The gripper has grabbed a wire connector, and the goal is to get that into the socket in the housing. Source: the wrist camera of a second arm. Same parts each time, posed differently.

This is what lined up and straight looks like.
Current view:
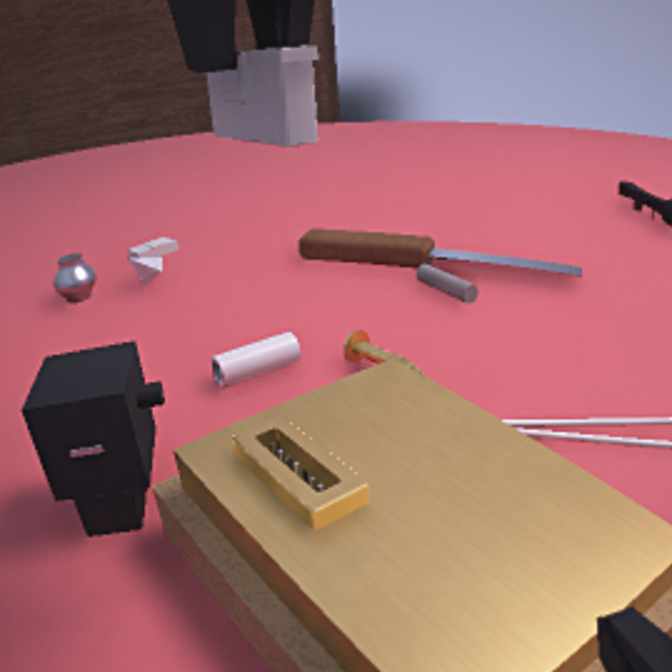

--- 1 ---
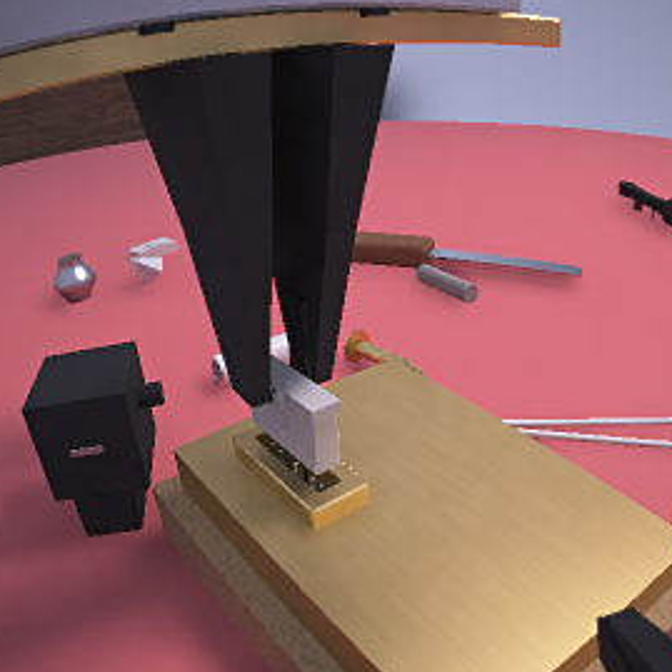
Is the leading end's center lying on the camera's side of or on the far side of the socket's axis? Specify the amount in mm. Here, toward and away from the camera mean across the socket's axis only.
0 mm
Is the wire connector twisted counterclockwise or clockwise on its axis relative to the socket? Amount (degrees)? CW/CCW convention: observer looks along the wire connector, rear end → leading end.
0°
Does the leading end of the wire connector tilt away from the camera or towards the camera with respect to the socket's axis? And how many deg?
0°
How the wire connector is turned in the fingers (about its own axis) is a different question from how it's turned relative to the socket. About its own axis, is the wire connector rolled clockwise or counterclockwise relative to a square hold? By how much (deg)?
4° counterclockwise
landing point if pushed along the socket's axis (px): (295, 457)
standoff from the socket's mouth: 4 mm

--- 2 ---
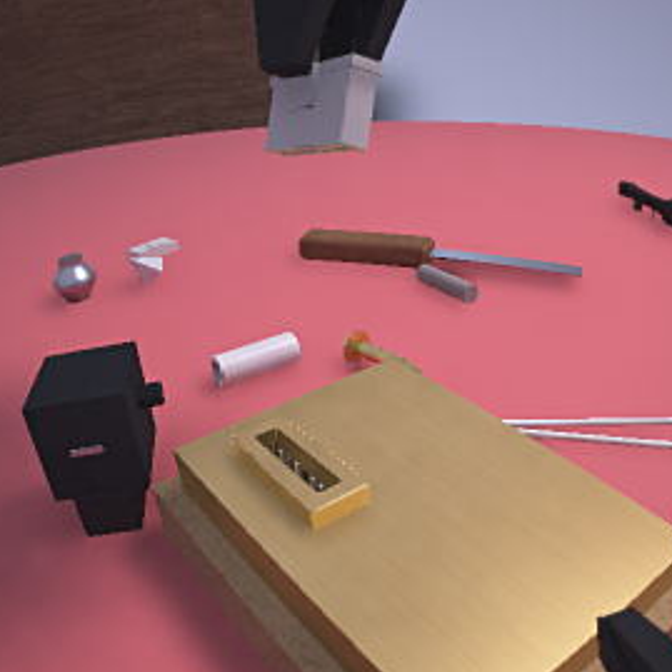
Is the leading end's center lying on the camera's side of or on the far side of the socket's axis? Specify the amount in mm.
5 mm to the far side
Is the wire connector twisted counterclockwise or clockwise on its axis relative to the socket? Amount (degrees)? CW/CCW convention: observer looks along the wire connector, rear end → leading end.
2° clockwise
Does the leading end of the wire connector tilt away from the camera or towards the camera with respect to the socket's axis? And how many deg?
18° towards
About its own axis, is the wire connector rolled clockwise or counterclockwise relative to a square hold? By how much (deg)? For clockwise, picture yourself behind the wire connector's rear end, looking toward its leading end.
12° clockwise
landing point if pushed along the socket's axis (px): (332, 441)
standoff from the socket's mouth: 59 mm
